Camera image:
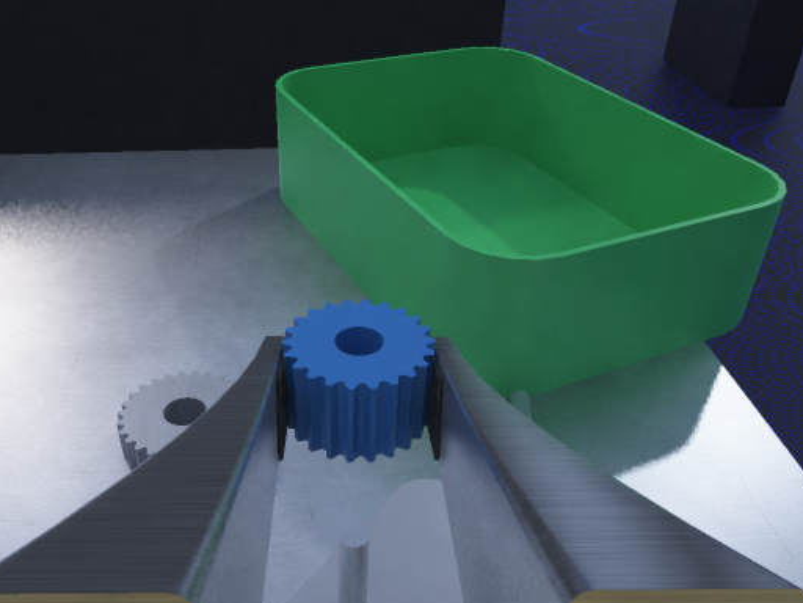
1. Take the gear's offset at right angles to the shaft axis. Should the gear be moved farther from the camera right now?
No

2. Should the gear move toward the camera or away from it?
toward
